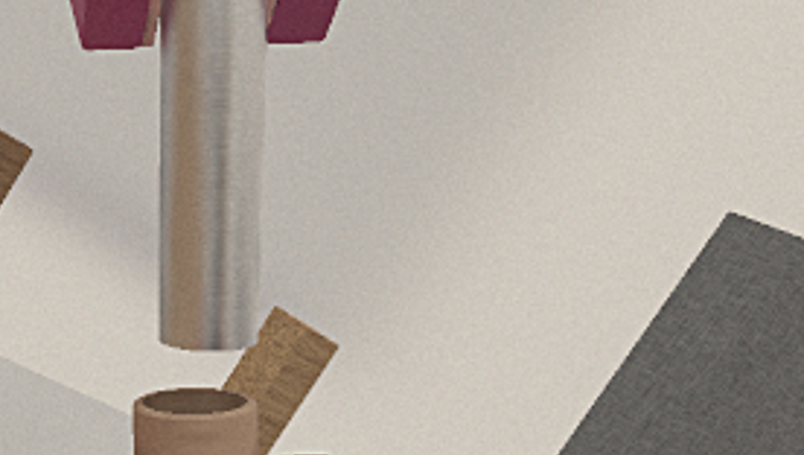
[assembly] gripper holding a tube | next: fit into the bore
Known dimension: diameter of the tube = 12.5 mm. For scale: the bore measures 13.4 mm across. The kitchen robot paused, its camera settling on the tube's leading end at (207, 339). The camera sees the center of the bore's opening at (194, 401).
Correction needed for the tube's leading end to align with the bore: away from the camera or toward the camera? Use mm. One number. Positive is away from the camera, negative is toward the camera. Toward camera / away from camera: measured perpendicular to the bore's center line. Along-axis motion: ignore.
+0.6
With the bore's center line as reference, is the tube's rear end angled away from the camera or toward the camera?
toward
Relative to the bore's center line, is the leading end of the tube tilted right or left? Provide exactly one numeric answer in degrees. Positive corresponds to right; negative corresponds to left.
-2.0
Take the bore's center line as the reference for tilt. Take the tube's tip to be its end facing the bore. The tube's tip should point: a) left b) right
b
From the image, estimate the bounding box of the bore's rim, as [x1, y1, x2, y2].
[141, 389, 246, 414]
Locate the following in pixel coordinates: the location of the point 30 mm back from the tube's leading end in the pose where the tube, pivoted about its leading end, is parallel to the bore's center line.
(203, 98)
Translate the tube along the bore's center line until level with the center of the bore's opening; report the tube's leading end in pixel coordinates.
(209, 402)
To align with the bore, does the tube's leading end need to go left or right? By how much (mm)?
left, 1.9 mm
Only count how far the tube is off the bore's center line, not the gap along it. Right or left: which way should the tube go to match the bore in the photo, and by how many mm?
Left, 1.9 mm
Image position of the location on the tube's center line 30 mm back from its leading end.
(211, 98)
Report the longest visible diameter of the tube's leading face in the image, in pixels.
100 px
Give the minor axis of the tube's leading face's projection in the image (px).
25 px
